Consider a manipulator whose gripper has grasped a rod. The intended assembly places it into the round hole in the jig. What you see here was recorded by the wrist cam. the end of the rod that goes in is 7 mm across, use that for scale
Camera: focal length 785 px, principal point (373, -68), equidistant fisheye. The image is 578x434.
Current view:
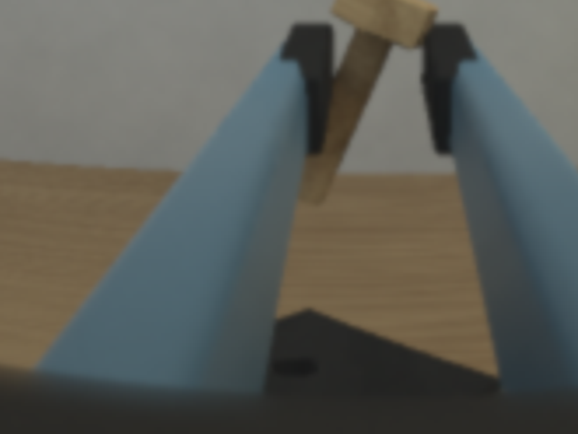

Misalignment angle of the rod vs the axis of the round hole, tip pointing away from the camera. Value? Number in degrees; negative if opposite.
8

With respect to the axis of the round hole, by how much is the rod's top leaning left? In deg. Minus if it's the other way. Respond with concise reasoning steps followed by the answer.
Tip at (304, 195)
30 mm back along its center line: (372, 41)
If it were straight, that would be at (303, 25)
The difference has a component of 67.6 px right
At about 5.88 px/mm, that's 67.6 / 5.88 = 11.5 mm
Its top leans asin(11.5 / 30) = 23° that way, so its tip points left
Answer: -23
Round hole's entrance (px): (295, 365)
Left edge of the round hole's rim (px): (272, 365)
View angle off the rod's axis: 70°
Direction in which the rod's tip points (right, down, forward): [-0.39, 0.92, 0.00]
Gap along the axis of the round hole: 32.0 mm
